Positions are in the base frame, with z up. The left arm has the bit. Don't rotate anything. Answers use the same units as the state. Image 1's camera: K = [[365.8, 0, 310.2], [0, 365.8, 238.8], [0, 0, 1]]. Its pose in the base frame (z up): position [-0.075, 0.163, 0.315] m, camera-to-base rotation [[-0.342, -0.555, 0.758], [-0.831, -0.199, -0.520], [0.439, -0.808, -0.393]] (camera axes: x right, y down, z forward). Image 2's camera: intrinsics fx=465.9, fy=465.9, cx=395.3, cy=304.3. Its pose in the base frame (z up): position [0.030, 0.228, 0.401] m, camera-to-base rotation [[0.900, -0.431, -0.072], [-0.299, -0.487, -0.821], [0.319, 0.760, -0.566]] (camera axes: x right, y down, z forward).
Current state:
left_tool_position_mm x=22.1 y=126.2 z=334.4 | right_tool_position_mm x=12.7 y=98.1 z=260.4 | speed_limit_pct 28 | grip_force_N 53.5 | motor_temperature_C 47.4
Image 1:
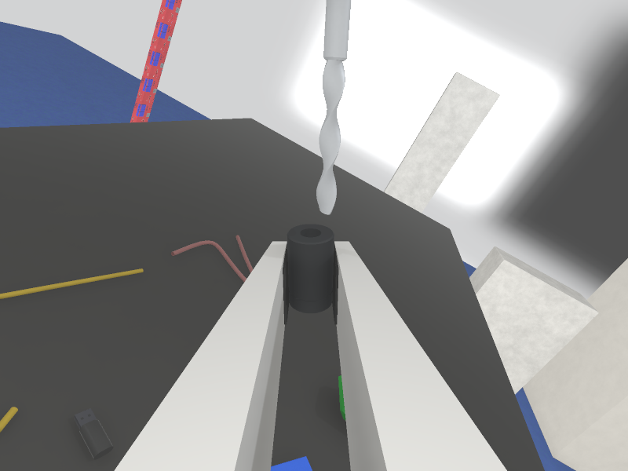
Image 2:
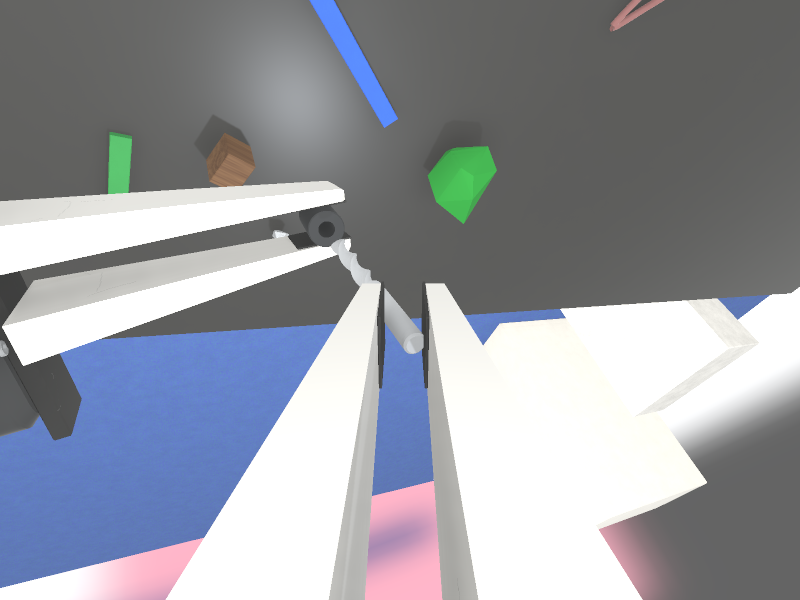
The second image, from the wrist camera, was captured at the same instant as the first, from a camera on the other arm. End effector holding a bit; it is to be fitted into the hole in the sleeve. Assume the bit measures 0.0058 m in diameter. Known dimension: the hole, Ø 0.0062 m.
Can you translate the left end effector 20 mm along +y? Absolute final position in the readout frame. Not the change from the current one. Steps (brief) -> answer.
Now at x=22.1 y=126.2 z=334.4
Move by x=0.0 y=20.0 z=0.0
x: 22.1 + 0.0 = 22.1
y: 126.2 + 20.0 = 146.2
z: 334.4 + 0.0 = 334.4
Answer: x=22.1 y=146.2 z=334.4
